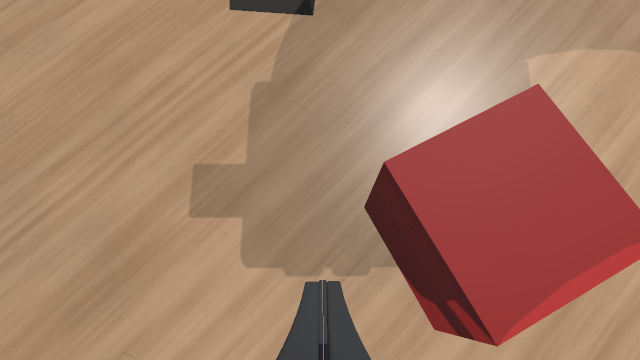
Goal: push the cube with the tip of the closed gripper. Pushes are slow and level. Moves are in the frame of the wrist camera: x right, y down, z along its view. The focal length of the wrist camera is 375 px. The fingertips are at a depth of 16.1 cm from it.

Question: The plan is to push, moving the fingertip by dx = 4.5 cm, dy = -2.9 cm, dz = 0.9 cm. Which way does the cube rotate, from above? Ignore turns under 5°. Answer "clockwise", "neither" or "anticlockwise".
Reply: clockwise

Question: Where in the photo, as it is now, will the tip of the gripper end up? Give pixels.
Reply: (421, 218)

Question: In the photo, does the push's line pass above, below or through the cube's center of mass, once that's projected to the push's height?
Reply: Above it
